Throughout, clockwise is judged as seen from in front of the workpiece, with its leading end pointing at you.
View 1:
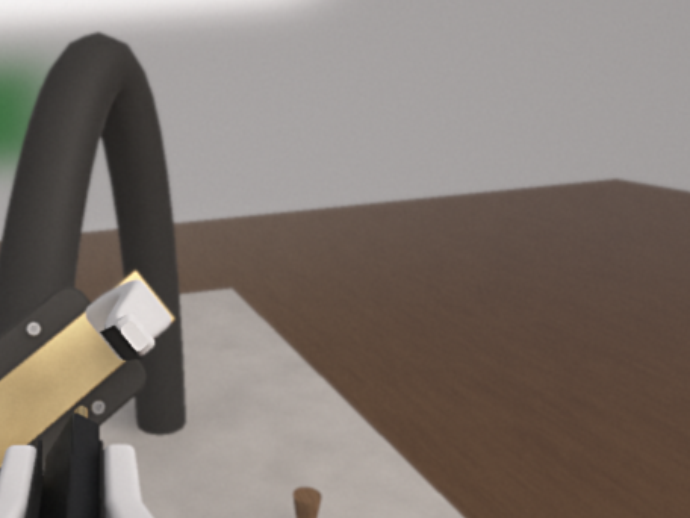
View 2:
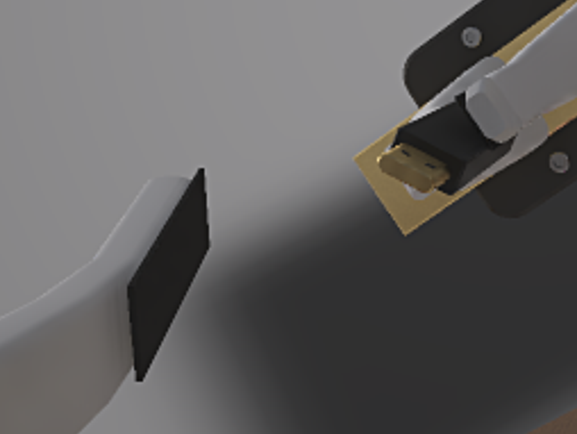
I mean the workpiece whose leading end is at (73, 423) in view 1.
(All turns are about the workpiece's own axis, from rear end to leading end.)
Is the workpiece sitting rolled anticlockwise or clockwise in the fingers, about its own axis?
anticlockwise

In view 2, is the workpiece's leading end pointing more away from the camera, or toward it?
toward

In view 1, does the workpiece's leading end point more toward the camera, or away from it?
away
